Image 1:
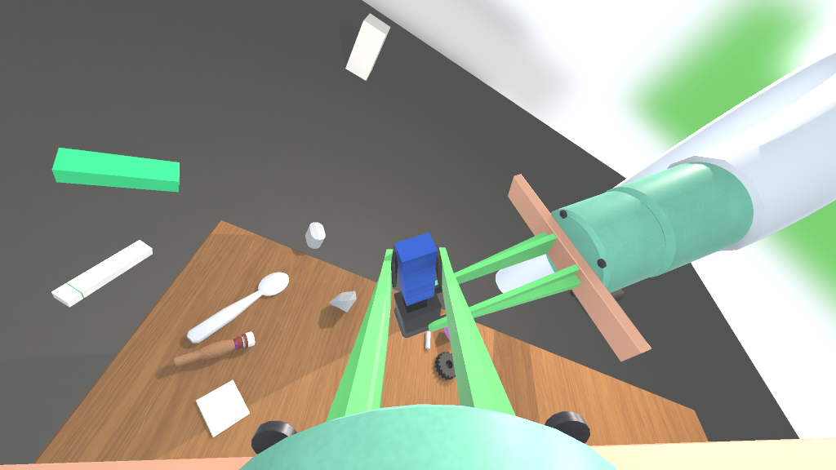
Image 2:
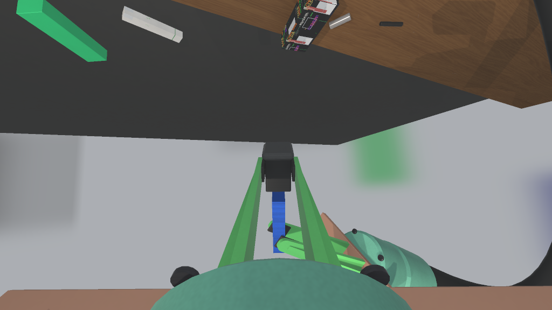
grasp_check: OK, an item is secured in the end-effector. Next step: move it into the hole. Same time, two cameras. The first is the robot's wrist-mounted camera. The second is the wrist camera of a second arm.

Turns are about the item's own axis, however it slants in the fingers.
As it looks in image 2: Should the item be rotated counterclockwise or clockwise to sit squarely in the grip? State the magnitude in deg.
19° counterclockwise
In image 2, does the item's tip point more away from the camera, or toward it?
Toward
